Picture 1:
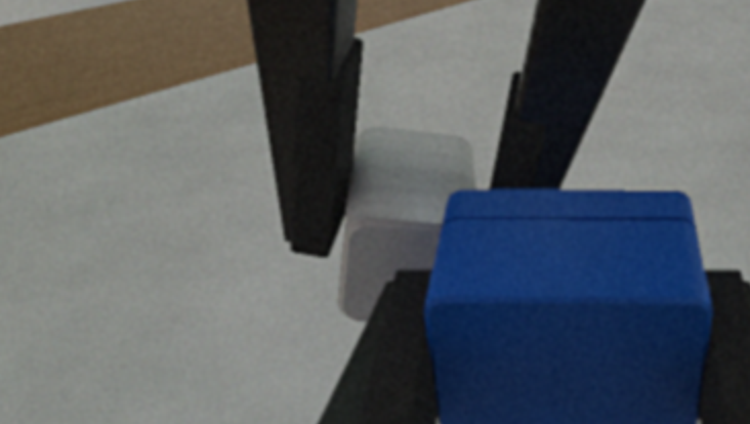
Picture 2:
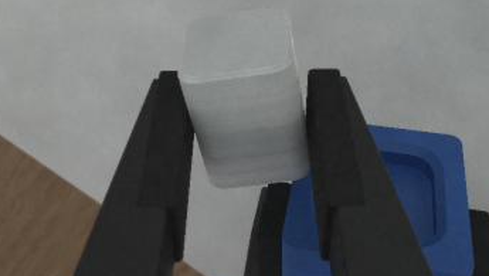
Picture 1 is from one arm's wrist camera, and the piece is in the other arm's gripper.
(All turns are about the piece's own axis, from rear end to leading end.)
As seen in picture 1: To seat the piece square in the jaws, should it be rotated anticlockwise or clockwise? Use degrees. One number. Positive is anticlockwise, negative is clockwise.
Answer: 0
